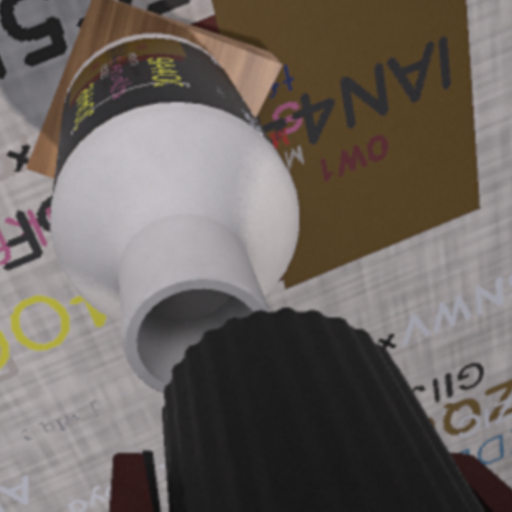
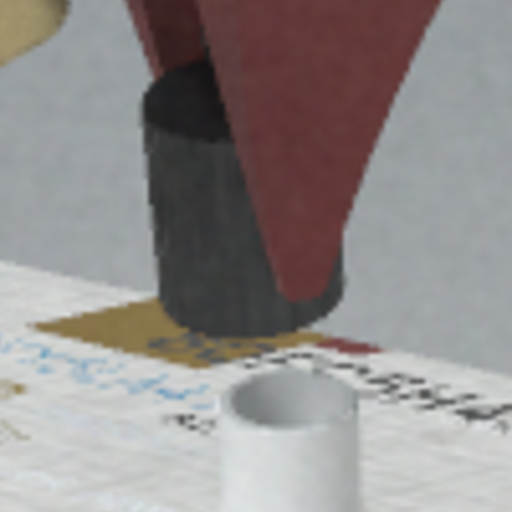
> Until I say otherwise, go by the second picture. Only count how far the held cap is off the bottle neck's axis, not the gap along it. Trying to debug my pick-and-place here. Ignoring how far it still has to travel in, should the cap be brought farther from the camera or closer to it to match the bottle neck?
Closer
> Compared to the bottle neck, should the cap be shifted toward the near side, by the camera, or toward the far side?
Toward the near side, 5 mm.
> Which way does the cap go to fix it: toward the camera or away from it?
Toward the camera, 5 mm.
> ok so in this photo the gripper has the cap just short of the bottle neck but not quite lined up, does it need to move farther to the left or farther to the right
farther to the right
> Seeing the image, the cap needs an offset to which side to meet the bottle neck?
The right
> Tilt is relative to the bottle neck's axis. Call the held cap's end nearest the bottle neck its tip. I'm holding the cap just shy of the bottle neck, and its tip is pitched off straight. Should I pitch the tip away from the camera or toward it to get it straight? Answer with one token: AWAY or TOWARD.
TOWARD
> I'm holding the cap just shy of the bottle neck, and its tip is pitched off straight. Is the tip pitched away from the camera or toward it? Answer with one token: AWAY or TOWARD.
AWAY
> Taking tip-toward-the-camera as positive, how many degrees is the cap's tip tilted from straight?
-4 degrees
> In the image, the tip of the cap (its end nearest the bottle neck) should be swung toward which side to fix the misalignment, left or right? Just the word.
left
